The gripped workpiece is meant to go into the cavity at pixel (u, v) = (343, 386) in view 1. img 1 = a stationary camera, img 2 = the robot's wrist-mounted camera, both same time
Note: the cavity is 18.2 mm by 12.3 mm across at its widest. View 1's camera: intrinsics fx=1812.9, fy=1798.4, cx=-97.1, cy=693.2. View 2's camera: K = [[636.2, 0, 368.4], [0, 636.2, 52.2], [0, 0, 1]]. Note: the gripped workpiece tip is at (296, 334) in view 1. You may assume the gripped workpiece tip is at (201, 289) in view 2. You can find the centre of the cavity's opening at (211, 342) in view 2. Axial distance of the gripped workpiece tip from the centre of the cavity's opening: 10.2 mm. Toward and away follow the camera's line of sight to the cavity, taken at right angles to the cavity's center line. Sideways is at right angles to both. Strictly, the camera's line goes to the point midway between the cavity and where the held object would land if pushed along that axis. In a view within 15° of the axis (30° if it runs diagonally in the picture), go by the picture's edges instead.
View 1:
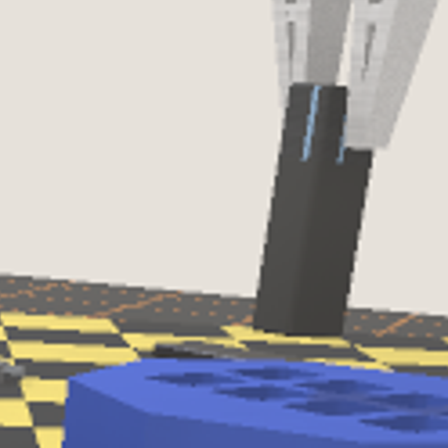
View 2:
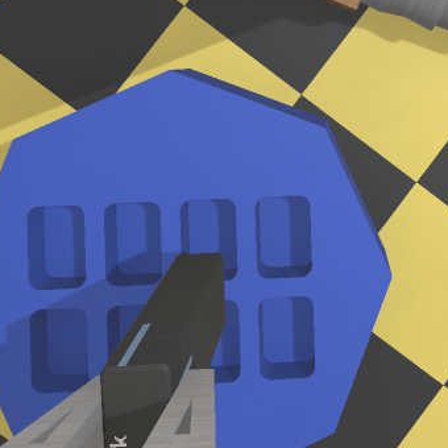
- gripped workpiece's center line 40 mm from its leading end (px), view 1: (334, 105)
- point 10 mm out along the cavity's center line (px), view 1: (350, 333)
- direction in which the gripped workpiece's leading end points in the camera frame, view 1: [-0.11, 0.96, 0.28]
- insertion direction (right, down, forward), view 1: [-0.05, 0.95, 0.32]
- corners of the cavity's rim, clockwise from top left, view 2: (182, 302), (238, 299), (241, 381), (184, 385)
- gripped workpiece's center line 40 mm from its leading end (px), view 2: (143, 408)
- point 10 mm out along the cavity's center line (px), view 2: (202, 363)
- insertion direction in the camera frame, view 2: [-0.05, 0.01, 1.00]
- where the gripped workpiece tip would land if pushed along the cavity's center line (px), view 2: (211, 272)
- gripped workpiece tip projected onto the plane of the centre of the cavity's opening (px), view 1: (289, 390)

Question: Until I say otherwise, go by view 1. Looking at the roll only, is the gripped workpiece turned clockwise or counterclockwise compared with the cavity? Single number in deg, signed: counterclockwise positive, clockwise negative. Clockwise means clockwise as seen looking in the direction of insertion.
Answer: 0

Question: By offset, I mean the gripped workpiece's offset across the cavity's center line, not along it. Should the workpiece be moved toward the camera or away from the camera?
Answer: away from the camera

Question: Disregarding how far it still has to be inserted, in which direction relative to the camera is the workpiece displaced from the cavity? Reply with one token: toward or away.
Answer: toward

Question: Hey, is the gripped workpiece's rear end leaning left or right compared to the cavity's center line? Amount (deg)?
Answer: right, 2°

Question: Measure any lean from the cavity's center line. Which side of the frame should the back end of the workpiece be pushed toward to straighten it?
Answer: Left

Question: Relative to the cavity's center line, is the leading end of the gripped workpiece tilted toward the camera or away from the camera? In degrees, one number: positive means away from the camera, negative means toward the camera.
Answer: -3

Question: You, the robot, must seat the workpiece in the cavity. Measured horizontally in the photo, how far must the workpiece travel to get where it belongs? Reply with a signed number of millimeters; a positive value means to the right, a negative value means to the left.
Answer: +10 mm

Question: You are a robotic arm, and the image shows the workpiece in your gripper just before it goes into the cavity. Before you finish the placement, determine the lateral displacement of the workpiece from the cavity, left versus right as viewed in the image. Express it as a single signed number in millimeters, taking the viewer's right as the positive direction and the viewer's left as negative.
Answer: -10 mm

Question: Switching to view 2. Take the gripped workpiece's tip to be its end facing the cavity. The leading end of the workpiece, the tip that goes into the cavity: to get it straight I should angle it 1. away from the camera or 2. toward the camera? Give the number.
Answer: 1

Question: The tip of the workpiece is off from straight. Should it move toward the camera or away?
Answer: away

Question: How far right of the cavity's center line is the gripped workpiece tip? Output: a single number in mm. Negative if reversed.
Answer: -7

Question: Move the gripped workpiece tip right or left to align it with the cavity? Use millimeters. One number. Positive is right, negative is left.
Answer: 7
